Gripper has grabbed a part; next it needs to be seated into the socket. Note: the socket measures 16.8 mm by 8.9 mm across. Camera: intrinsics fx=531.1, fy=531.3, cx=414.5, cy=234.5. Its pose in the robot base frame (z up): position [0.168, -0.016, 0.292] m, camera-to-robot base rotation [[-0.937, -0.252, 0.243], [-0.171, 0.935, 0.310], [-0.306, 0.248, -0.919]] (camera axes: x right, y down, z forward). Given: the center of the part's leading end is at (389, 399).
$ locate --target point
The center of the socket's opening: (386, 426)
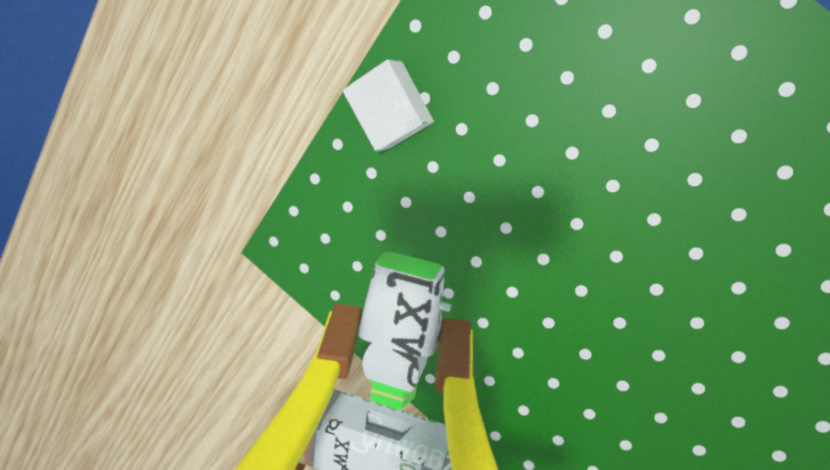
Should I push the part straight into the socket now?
Yes. It's lined up and straight, so slide it straight in.
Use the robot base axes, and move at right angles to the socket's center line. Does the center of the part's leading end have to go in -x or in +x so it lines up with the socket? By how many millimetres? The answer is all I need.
-x, 0.5 mm
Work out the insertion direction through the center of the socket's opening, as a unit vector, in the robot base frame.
[0.00, 1.00, -0.09]
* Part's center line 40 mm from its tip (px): (406, 288)
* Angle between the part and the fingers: 102°
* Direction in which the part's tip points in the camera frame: [-0.14, 0.91, 0.39]
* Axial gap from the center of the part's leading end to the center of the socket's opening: 10.8 mm
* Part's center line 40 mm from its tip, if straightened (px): (406, 288)
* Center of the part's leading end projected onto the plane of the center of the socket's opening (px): (385, 425)
